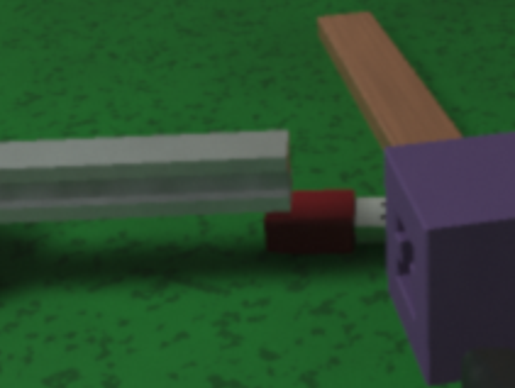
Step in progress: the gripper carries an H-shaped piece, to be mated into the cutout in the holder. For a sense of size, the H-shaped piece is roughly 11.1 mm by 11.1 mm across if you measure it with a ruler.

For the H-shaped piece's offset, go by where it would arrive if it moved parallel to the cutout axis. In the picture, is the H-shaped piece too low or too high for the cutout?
It's too high in the picture.
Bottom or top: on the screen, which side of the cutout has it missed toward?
top
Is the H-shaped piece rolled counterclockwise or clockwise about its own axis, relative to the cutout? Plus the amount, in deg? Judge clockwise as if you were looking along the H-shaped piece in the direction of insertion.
Clockwise, 1°
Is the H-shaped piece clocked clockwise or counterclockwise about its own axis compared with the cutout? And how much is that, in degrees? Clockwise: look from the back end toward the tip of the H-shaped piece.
Clockwise, 1°
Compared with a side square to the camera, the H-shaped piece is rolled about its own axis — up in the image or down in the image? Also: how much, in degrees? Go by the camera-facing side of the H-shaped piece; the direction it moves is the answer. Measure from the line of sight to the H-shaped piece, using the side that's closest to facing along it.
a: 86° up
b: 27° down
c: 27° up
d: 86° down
b
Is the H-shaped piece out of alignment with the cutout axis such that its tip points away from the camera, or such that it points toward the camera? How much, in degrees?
Toward, 9°
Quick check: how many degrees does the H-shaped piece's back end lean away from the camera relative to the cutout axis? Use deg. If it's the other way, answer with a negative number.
9
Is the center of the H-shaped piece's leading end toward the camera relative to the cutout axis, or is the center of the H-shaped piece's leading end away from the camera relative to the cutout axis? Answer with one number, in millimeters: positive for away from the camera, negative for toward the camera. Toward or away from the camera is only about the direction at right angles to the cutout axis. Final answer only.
34.9
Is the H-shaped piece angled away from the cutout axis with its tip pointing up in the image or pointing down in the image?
Down
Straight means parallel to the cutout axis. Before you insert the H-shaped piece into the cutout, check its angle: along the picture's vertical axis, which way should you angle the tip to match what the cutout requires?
Up
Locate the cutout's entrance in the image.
(404,263)
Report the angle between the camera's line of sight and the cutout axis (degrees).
79°
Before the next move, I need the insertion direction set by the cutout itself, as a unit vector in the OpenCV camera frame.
[0.98, -0.13, 0.15]
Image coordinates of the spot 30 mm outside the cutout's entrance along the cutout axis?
(207,289)
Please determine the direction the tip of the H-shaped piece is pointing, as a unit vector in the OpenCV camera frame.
[1.00, -0.04, 0.00]
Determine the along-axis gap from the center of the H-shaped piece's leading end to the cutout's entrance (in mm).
12.6 mm
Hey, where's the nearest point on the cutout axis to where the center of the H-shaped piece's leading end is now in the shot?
(323,274)
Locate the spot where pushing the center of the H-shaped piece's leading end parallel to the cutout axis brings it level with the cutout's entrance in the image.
(356,162)
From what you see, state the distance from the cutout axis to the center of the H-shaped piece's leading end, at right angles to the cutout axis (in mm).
39.3 mm
